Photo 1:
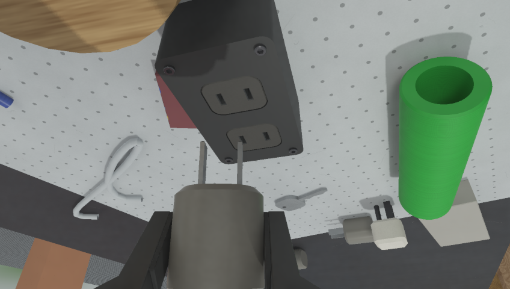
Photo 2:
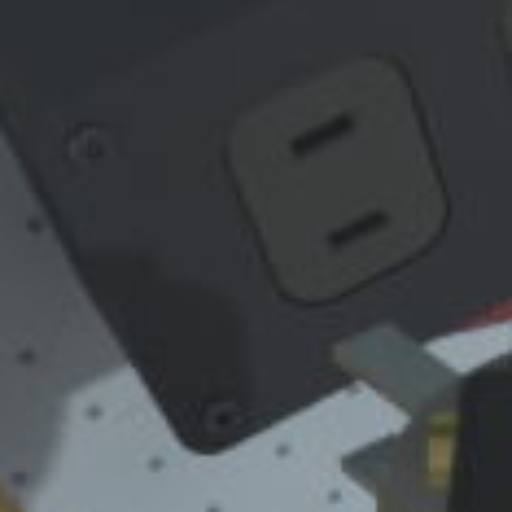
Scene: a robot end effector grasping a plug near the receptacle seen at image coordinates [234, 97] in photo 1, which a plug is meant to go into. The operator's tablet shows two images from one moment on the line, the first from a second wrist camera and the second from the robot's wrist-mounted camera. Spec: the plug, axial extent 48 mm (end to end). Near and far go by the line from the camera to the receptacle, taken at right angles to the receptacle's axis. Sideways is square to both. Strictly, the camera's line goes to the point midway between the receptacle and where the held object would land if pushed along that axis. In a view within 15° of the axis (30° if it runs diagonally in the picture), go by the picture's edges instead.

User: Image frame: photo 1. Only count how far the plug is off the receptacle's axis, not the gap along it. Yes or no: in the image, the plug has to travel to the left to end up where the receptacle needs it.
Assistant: No

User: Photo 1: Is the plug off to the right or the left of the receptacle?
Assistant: It's off to the left.

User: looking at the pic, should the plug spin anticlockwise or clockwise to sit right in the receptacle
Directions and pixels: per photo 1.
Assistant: anticlockwise

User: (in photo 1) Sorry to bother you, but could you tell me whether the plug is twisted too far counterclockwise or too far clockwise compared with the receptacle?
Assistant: Clockwise

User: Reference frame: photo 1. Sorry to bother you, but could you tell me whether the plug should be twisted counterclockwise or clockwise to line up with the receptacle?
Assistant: Counterclockwise

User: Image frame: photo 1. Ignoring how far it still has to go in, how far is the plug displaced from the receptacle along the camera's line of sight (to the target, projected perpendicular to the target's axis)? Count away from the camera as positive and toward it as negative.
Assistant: -11.8 mm

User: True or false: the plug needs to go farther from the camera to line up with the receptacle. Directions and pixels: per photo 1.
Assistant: True

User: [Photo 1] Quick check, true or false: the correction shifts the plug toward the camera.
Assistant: False

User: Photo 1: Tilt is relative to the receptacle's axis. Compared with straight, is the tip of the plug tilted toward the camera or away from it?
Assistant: The tip is tilted 13° toward the camera.

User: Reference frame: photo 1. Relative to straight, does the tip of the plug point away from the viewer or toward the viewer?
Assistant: toward

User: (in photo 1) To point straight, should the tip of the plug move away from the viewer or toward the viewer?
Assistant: away
